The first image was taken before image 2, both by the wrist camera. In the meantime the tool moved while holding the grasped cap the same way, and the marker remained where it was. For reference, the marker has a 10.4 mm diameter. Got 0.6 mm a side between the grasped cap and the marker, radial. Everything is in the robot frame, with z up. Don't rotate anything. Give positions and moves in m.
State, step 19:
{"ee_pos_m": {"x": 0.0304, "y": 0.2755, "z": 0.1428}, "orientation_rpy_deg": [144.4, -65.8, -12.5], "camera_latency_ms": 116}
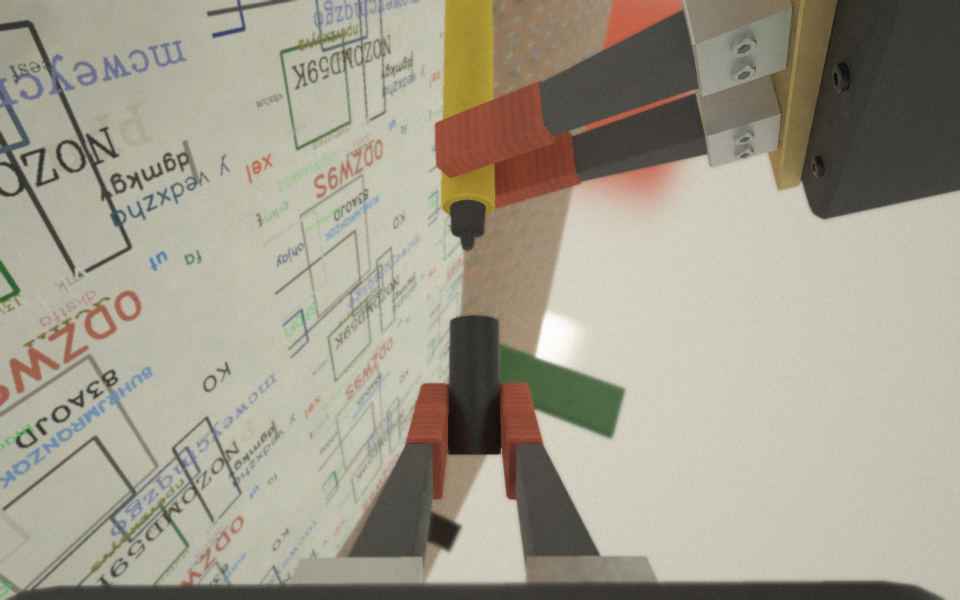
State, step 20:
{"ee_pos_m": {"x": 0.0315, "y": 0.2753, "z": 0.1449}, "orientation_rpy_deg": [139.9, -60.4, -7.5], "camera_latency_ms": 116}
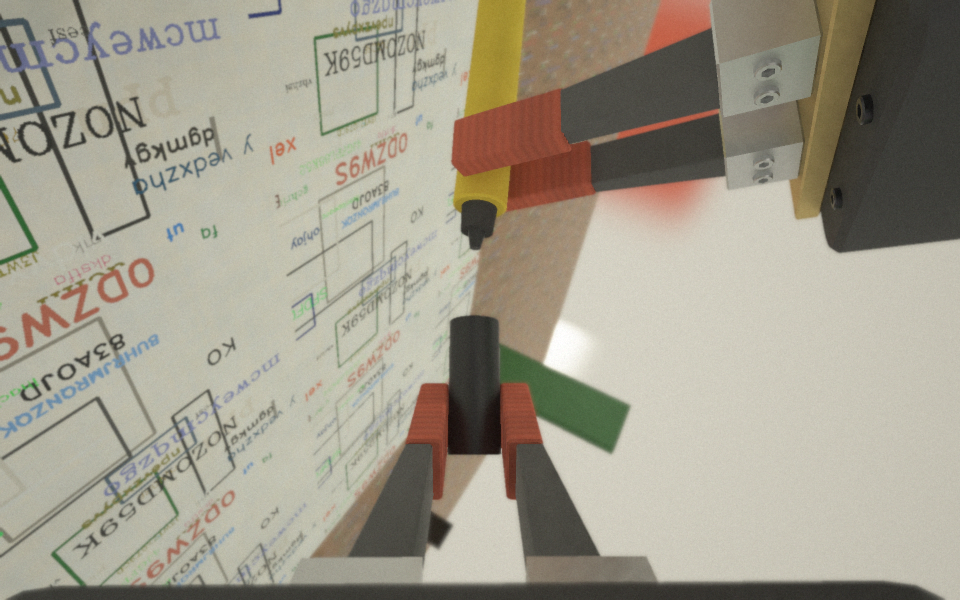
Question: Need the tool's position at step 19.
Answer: {"x": 0.0304, "y": 0.2755, "z": 0.1428}
